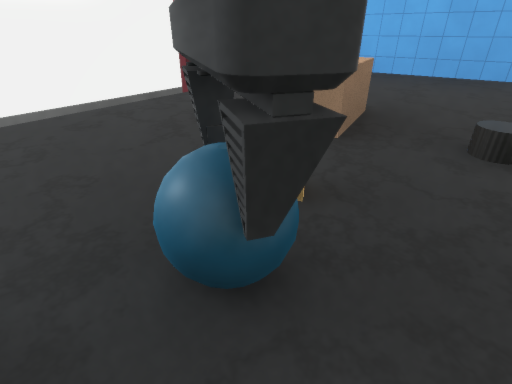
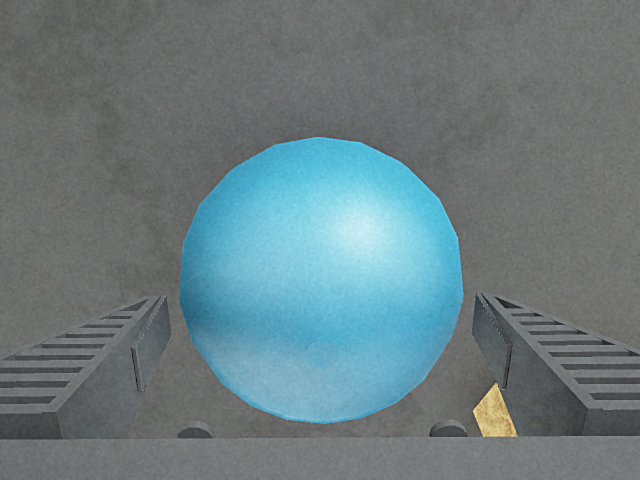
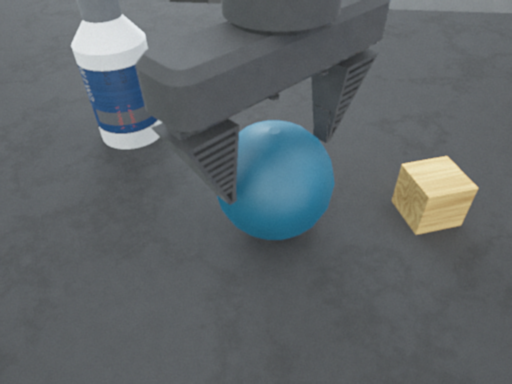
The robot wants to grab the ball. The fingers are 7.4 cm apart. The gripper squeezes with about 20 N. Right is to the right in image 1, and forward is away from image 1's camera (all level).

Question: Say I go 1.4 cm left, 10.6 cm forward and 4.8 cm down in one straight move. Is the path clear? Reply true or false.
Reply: false
